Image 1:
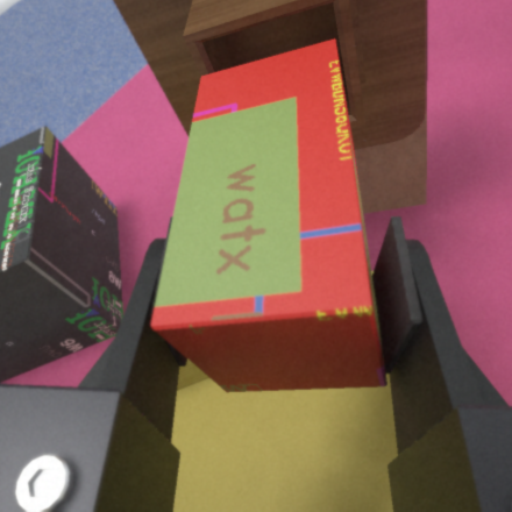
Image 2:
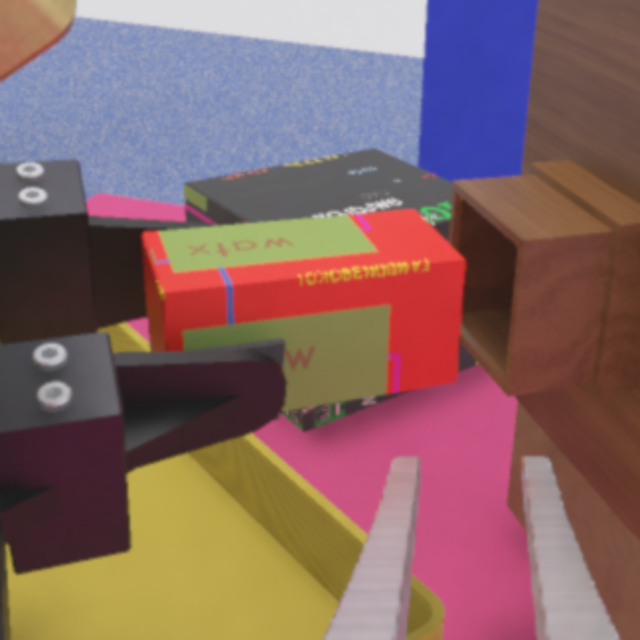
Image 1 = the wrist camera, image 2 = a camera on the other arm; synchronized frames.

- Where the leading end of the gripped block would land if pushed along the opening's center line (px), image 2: (479, 287)
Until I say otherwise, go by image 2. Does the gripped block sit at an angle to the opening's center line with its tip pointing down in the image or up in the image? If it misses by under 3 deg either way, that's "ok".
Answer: ok
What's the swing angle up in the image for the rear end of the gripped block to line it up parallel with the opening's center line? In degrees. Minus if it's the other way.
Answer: 0
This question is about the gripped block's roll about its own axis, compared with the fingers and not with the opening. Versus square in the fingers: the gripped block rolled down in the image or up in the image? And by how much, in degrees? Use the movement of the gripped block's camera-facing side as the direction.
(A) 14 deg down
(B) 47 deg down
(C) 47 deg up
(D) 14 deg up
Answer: D
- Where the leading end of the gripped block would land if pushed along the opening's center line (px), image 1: (282, 85)
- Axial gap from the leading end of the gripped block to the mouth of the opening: 9 mm
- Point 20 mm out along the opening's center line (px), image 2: (383, 297)
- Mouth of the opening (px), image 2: (479, 285)
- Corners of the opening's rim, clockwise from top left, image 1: (201, 45), (333, 4), (351, 117), (243, 142)
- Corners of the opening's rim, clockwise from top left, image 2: (457, 198), (515, 249), (502, 376), (449, 315)
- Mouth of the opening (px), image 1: (281, 83)
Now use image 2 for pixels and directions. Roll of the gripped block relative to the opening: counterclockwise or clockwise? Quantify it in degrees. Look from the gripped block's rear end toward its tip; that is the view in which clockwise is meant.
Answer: 0 deg
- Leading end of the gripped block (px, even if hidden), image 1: (282, 112)
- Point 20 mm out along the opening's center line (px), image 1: (280, 145)
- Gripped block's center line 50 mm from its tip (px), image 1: (281, 343)
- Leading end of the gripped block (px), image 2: (435, 293)
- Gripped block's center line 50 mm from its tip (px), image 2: (170, 326)
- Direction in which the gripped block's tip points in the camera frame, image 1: [0.07, -0.80, 0.60]
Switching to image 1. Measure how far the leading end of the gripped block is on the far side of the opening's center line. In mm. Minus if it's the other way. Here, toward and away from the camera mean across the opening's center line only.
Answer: 0
